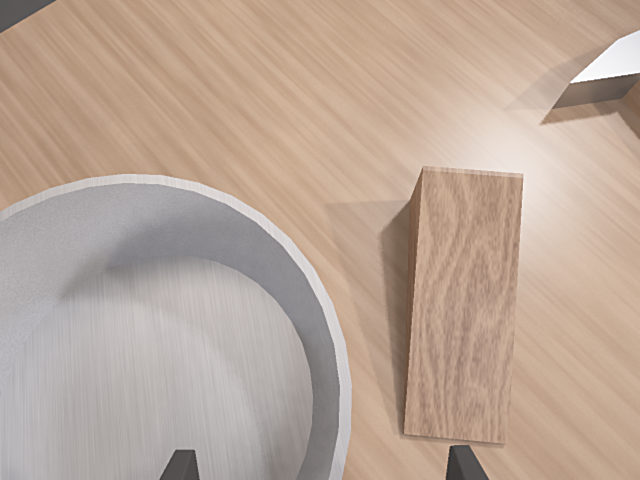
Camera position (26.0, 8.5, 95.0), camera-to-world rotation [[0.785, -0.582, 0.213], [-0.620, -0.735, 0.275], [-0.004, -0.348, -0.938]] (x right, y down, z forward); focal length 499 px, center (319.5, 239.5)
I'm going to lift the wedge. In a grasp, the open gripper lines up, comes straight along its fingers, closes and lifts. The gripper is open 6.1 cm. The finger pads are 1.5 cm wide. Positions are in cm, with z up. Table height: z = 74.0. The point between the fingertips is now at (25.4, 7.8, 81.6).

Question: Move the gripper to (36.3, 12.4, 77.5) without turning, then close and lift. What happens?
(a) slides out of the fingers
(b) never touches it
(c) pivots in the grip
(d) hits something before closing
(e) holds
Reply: a

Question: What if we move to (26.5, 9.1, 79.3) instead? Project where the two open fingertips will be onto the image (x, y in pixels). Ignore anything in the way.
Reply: (222, 397) and (424, 394)

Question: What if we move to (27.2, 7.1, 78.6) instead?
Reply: (282, 437) and (481, 434)

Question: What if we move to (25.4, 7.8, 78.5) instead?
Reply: (222, 459) and (422, 456)

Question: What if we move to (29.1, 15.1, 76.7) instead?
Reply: (201, 233) and (356, 231)

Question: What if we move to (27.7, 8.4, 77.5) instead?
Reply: (273, 393) and (454, 390)

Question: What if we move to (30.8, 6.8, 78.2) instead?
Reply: (377, 374) and (564, 371)
